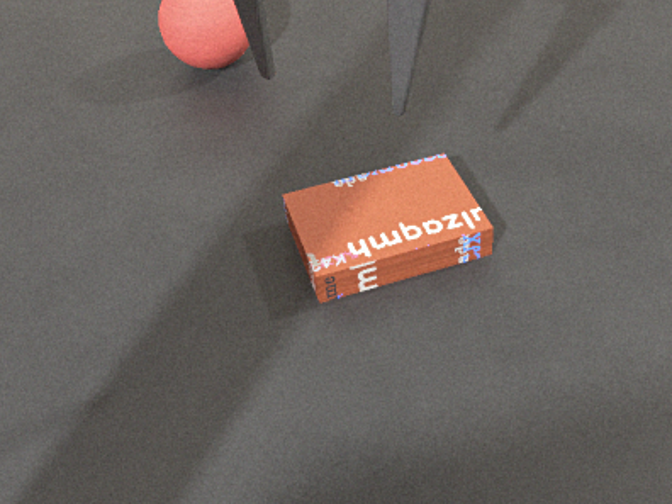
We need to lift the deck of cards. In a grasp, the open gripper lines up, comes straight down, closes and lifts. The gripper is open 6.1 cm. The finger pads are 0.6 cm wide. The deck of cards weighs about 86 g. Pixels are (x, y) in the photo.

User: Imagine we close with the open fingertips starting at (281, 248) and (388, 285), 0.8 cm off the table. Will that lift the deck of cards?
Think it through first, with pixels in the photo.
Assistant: Way in: clear.
The fingers overlap it by 1.0 cm from their tips.
They meet a corner or a slope.
That's too steep for friction to hold.
Answer: No
